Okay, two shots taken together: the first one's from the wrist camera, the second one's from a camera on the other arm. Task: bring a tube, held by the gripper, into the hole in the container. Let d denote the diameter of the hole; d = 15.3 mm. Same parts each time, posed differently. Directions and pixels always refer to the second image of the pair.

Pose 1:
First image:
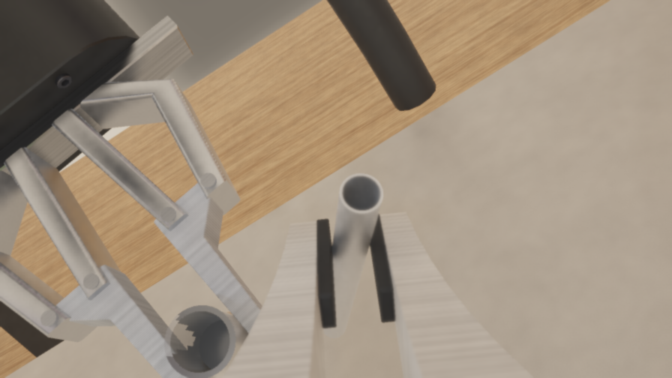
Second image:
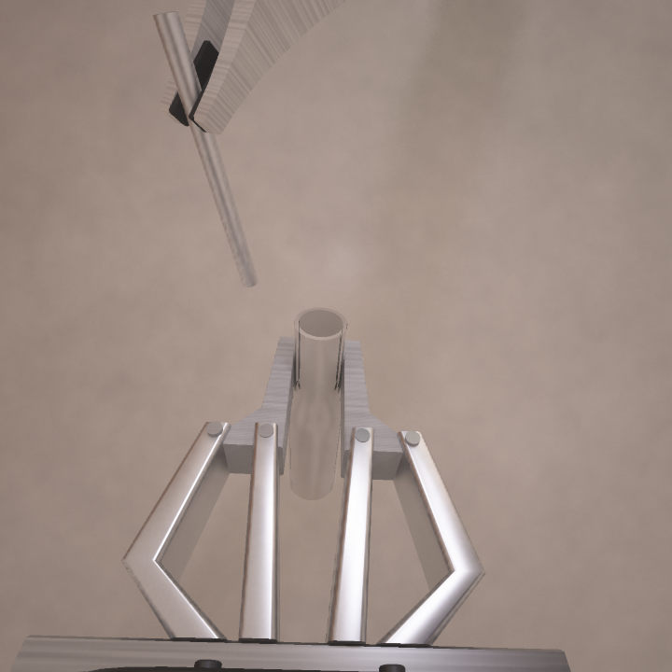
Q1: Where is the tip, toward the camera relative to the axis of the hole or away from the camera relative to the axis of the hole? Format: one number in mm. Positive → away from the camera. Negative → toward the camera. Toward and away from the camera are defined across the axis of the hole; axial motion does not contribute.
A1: +24

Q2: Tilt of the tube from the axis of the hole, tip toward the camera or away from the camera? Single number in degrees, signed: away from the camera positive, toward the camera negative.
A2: +2

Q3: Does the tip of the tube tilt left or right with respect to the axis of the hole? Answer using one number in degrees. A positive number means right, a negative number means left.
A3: +11

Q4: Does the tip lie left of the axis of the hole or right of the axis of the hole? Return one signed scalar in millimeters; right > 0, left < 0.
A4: -25

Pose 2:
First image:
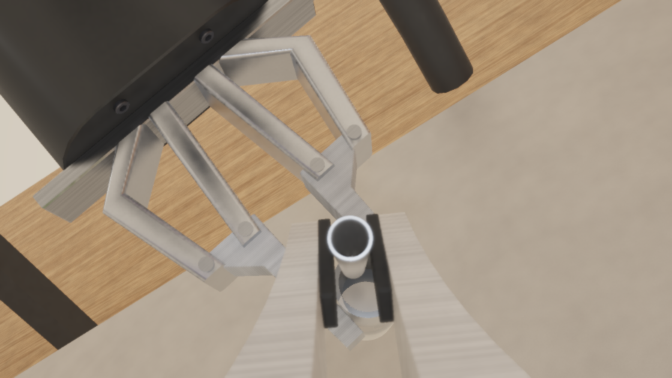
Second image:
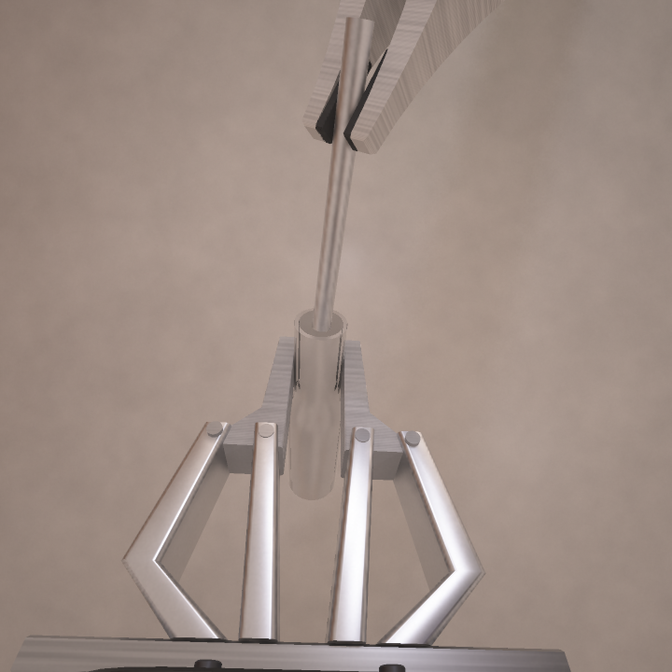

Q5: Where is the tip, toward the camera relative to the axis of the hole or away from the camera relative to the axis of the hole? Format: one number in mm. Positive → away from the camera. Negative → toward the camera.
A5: -5

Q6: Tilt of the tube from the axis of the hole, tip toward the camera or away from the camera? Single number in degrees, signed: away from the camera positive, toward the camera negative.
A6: -4

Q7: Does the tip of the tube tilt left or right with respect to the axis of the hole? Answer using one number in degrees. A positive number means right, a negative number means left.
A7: -3

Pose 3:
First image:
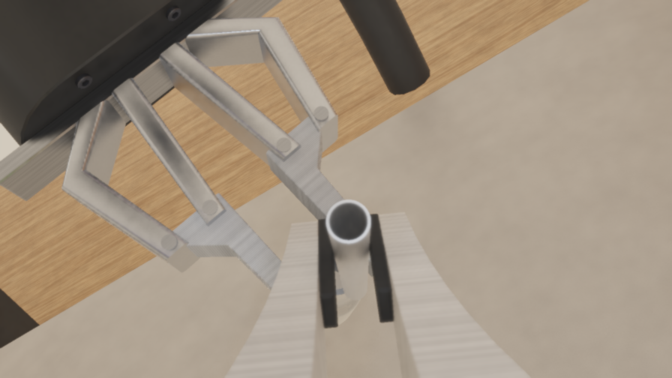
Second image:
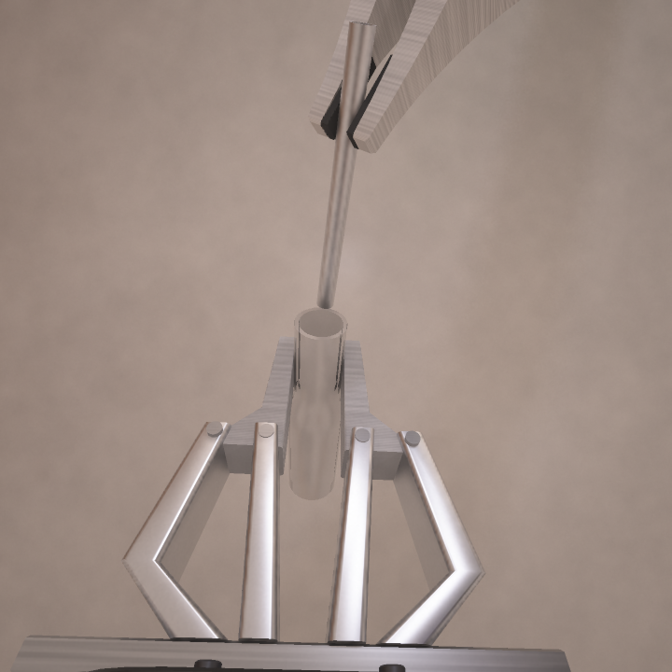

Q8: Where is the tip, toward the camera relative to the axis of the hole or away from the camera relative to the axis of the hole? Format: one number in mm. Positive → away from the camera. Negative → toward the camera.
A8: +9

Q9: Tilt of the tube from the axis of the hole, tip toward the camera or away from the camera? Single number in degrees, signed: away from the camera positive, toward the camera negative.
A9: +3

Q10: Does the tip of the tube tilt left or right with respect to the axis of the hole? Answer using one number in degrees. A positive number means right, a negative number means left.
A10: -3

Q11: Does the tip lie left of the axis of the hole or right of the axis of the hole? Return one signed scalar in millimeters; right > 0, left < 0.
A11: +1
